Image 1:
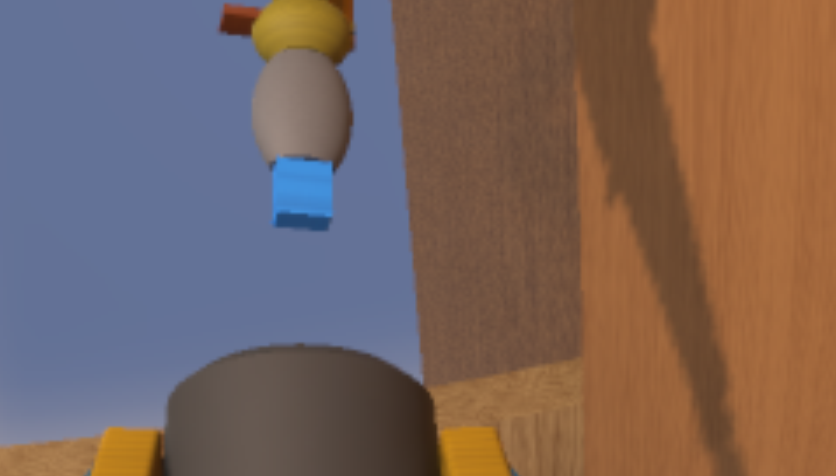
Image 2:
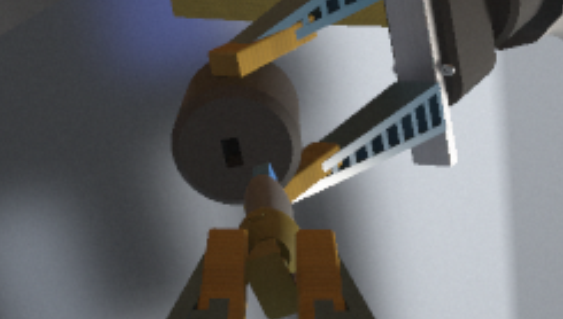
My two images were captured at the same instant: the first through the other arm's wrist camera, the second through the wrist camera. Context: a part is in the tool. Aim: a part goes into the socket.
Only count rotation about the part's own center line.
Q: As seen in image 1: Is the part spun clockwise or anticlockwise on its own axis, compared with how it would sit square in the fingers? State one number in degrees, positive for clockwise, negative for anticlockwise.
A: 22
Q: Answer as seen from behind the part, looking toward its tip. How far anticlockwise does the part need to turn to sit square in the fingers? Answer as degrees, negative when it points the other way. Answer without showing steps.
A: -22
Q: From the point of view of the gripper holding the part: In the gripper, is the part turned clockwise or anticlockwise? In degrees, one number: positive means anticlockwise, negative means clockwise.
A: 22
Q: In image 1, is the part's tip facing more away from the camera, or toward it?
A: toward
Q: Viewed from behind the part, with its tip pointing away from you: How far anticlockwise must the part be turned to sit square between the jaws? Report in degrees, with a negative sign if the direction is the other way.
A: -22
